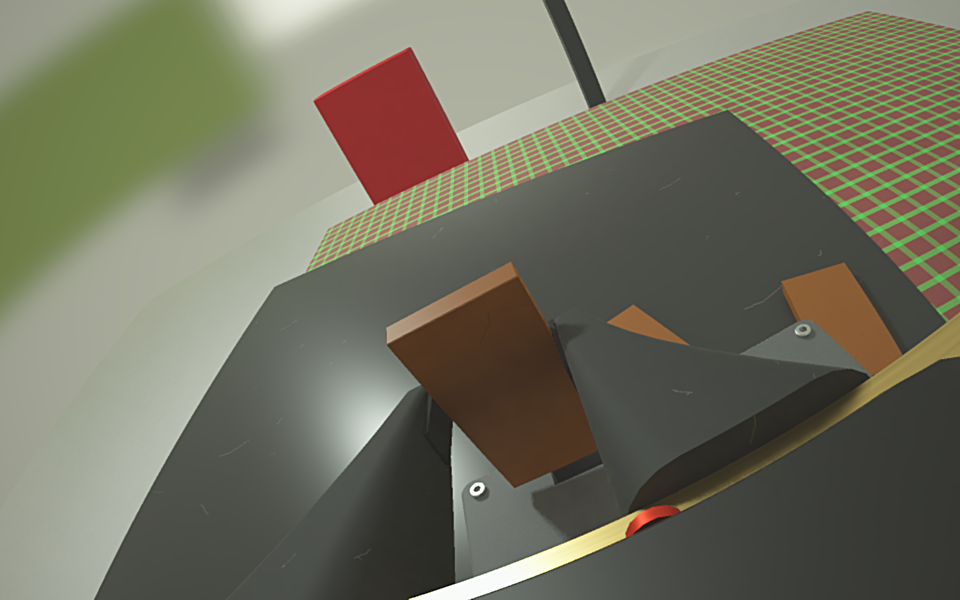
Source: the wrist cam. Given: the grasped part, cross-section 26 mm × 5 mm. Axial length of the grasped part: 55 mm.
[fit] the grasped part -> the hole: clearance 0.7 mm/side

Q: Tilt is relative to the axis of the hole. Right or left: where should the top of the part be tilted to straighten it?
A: right

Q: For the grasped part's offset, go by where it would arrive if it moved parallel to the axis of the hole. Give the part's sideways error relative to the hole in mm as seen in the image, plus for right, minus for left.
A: -9.6 mm

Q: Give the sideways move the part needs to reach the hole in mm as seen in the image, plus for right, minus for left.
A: +9.6 mm

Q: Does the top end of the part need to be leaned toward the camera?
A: No
